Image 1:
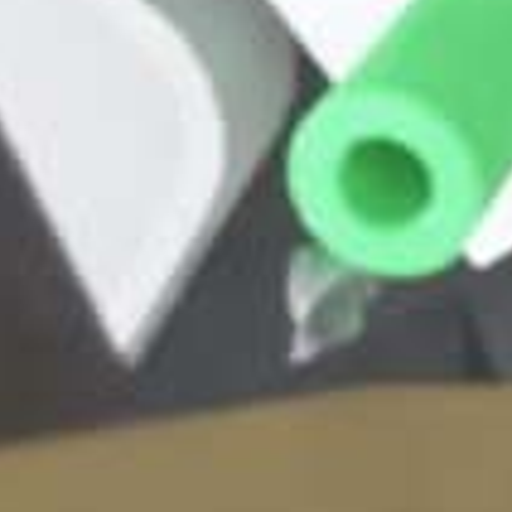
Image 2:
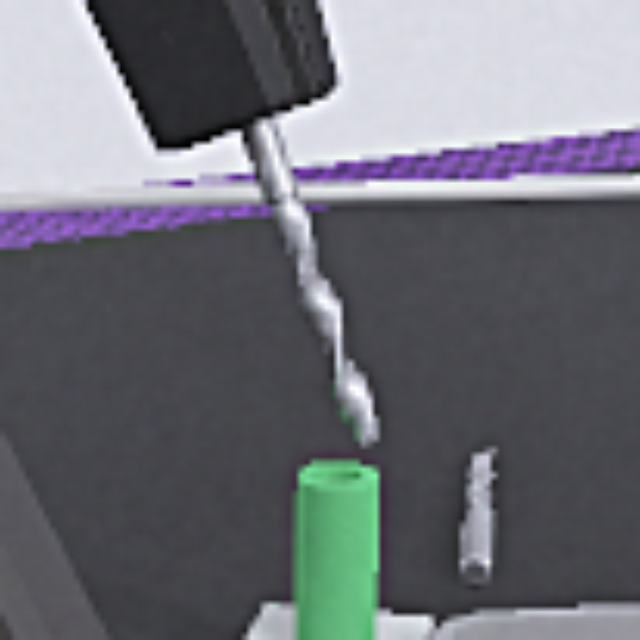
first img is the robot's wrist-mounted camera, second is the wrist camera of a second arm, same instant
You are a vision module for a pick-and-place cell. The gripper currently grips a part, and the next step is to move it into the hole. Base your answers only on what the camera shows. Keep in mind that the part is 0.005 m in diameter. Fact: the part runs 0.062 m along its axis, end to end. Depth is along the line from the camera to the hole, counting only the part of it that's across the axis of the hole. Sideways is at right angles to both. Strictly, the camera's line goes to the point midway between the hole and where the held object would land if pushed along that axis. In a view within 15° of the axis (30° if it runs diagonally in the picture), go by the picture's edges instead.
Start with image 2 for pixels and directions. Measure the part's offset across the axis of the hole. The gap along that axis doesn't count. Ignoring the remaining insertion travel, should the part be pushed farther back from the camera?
No.

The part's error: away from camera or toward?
Away from the camera.

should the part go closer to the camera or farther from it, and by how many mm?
closer to the camera, 1.3 mm

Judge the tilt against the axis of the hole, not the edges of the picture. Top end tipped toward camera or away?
away

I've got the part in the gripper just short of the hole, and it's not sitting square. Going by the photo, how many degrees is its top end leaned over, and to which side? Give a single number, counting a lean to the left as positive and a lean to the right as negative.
21°

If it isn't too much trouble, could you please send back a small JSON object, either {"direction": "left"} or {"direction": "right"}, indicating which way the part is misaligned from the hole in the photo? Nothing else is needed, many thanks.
{"direction": "right"}

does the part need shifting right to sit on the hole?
no

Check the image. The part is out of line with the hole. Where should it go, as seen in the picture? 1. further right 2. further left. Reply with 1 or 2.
2
